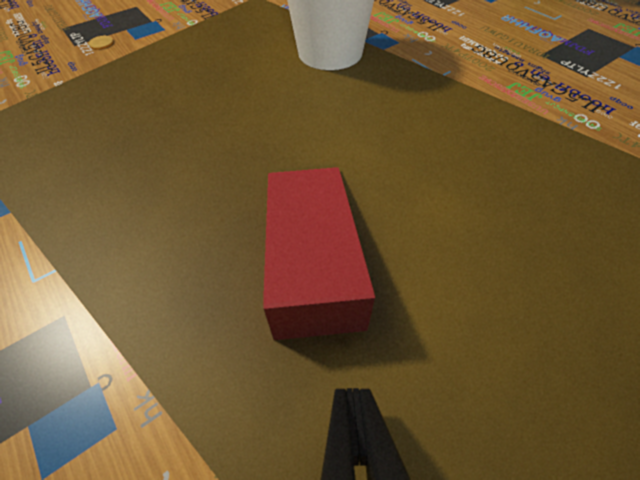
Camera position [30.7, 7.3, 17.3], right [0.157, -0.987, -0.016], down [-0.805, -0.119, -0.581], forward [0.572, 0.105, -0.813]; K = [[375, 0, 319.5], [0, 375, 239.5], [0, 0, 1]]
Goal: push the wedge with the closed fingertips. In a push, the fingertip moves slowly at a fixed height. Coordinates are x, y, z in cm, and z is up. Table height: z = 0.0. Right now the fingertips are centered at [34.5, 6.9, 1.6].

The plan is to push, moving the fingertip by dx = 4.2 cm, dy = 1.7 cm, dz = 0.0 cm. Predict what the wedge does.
It slides along with almost no turn.

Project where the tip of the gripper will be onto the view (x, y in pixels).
[325, 293]
